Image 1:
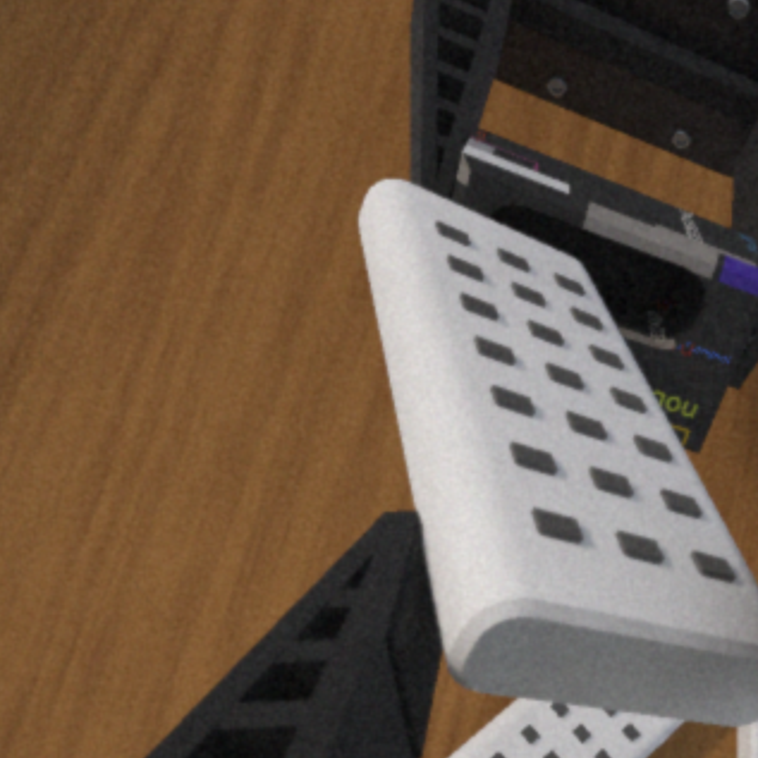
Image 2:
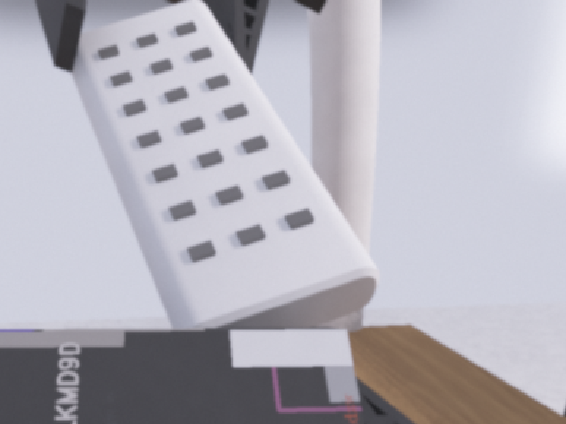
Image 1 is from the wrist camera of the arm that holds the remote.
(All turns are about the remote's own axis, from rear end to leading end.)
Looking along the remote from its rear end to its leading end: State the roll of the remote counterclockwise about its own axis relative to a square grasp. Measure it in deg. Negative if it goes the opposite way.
-30

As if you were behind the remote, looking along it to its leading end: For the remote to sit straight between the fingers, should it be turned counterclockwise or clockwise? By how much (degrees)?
30° counterclockwise

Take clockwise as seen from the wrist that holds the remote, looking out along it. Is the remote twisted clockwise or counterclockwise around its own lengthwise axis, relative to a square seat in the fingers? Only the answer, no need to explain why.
Clockwise
